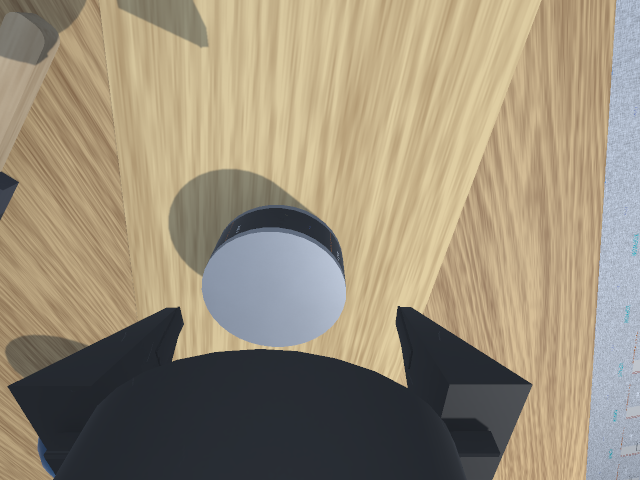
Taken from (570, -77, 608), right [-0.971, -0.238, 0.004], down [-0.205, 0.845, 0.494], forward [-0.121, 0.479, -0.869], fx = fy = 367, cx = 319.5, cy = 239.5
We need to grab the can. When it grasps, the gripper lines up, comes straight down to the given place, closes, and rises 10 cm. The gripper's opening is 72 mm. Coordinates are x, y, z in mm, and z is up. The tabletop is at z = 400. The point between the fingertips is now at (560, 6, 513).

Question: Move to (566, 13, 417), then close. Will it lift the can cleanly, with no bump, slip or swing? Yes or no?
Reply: No
